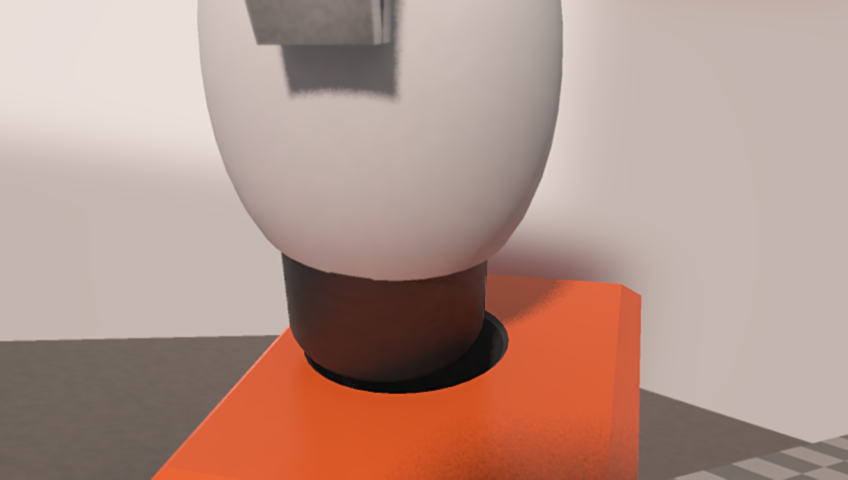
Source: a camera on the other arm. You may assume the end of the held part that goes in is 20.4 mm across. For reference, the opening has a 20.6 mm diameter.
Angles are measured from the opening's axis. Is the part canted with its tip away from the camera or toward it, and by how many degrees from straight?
Tip away from the camera, 13°

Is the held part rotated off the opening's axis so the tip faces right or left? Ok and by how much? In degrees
Left, 1°

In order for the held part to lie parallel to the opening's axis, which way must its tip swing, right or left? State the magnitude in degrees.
Right, 1°

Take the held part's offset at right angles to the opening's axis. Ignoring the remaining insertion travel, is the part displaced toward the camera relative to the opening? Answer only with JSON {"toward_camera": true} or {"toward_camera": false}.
{"toward_camera": false}

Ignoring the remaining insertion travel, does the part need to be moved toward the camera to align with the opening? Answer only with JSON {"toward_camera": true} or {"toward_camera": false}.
{"toward_camera": true}
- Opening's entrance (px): (406, 338)
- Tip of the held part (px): (387, 317)
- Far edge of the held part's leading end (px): (385, 263)
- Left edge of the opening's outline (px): (309, 344)
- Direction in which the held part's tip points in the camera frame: [0.00, 0.83, 0.56]
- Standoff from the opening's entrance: 2 mm
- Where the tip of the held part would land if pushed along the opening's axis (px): (388, 336)
